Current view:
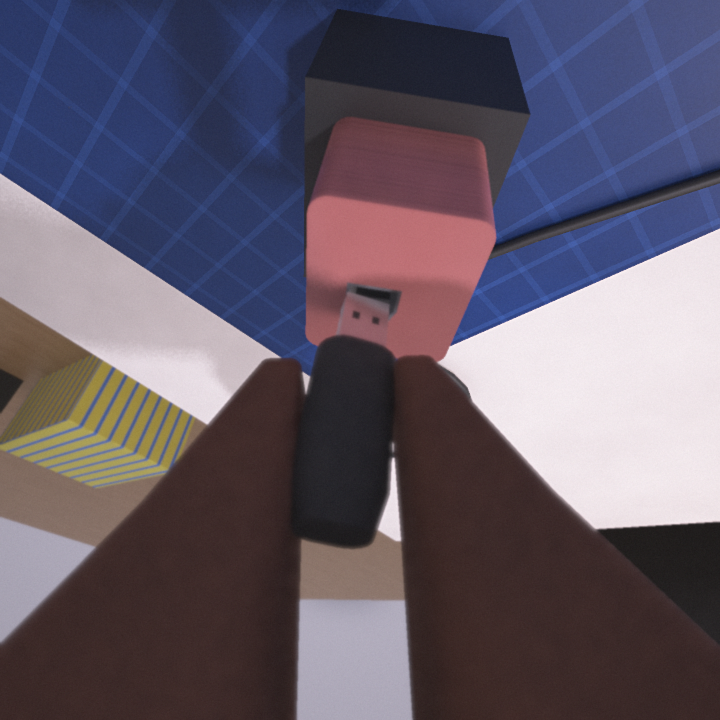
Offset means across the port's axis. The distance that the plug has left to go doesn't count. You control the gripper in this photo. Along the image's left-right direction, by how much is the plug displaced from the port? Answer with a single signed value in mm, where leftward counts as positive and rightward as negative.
+1.4 mm

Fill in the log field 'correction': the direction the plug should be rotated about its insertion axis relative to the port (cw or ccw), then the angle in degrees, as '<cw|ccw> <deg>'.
ccw 10

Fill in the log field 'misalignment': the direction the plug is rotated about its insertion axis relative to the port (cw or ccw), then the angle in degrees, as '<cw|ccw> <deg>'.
cw 10

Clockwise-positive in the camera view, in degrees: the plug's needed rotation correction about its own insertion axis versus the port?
-10°

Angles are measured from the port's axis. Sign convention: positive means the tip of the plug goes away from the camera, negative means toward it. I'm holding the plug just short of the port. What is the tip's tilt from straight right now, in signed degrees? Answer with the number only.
6

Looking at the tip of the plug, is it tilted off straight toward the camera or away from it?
Away

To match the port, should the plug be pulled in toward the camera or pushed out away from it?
Pulled in

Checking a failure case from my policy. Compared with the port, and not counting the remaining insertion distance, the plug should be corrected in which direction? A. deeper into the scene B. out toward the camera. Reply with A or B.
B

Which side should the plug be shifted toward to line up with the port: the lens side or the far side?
the lens side
